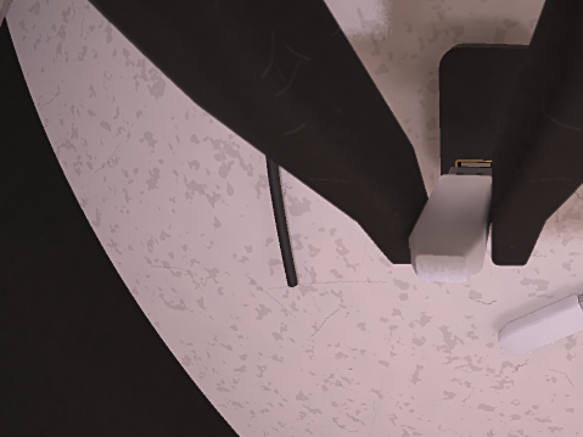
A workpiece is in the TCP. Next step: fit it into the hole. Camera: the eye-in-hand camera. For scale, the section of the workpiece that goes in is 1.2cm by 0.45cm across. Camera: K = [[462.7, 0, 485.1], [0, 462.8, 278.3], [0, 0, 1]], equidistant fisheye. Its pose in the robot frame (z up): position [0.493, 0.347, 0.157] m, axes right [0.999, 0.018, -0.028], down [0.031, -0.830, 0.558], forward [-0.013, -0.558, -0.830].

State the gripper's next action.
Tilt the workpiece's tail end 3.5° right, pivoting on its tip. Shift the workpiece 0.8 mm right and 5.5 mm farther from the camera. Then push it straight in.

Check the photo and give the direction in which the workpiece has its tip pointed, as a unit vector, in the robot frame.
[0.06, -0.02, -1.00]

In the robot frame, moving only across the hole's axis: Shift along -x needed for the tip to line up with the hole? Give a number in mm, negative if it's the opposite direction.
-0.1

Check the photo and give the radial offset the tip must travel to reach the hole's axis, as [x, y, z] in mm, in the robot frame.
[0.1, -5.5, 0.0]

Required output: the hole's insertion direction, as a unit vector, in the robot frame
[0.00, 0.00, -1.00]

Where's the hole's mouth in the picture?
(475, 168)

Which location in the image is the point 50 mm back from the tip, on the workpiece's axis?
(441, 265)

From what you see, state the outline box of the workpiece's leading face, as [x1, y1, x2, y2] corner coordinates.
[450, 166, 493, 182]

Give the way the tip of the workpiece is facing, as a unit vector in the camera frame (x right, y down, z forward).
[0.09, -0.54, 0.84]

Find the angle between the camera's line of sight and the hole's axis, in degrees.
20.4°

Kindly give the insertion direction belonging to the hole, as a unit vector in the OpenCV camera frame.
[0.03, -0.56, 0.83]

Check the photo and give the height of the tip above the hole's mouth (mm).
20.4 mm

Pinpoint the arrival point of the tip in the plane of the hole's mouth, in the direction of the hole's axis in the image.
(475, 152)

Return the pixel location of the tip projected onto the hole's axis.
(472, 192)

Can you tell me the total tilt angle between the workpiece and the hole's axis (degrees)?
3.6°

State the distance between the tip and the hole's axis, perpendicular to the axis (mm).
5.5 mm
